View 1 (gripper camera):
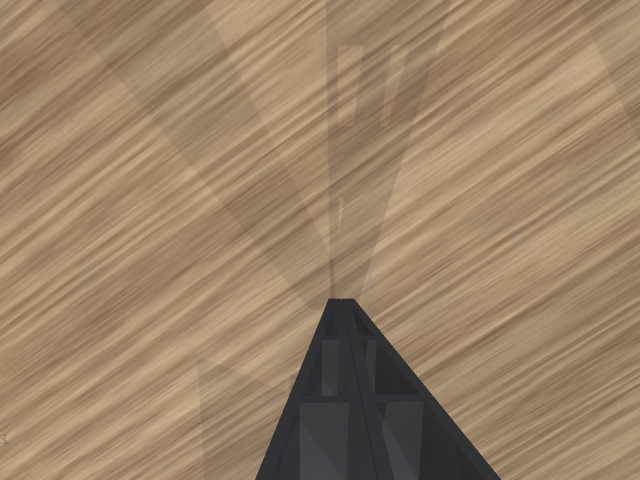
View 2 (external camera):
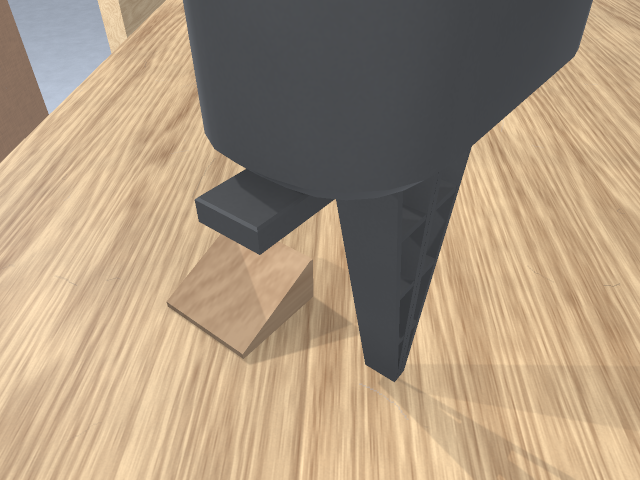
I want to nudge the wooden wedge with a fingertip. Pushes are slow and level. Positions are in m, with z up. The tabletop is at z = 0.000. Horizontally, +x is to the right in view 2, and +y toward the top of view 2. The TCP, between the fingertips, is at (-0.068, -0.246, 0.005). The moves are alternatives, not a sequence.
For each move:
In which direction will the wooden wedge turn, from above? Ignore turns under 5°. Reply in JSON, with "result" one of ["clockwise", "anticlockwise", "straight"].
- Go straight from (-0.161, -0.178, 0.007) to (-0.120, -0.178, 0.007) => {"result": "clockwise"}
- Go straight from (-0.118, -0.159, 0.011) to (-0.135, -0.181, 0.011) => {"result": "anticlockwise"}
